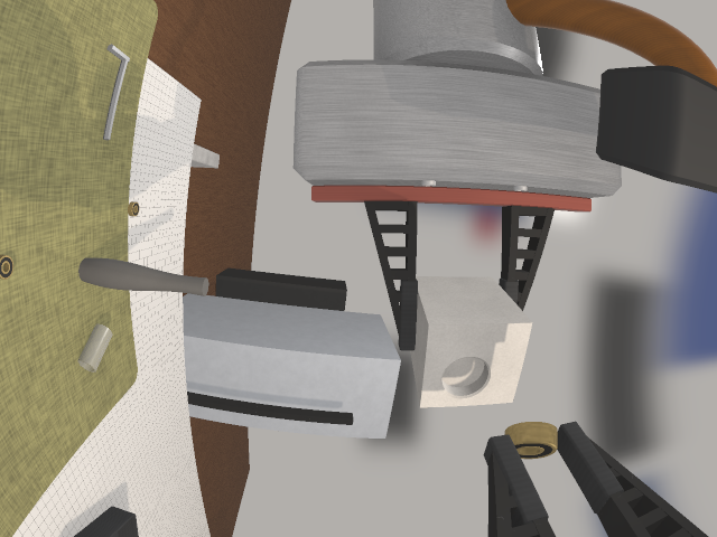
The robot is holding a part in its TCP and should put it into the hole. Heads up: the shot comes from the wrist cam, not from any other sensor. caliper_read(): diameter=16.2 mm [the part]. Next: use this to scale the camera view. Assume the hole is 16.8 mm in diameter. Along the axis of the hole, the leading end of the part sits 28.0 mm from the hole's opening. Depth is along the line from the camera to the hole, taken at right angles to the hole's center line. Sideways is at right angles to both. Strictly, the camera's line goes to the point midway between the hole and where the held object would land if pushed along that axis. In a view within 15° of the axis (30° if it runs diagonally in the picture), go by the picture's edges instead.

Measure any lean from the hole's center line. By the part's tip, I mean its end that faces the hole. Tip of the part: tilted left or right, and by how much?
Right by 25.2°
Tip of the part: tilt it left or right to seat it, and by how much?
Left by 25.2°
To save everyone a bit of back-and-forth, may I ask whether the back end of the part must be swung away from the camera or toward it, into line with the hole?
Toward
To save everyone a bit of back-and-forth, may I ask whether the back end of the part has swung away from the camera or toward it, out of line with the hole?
Away
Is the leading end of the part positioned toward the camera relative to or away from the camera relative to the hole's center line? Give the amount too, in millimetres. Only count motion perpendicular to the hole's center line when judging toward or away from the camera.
8 mm away
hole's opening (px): (465, 378)
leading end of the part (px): (531, 432)
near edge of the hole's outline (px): (457, 361)
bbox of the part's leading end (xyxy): [504, 421, 557, 441]
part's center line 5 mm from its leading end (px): (530, 447)
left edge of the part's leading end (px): (505, 433)
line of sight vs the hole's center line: 39.1 degrees
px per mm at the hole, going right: 2.9
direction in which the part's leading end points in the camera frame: [0.29, -0.67, 0.69]
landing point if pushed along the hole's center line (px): (503, 378)
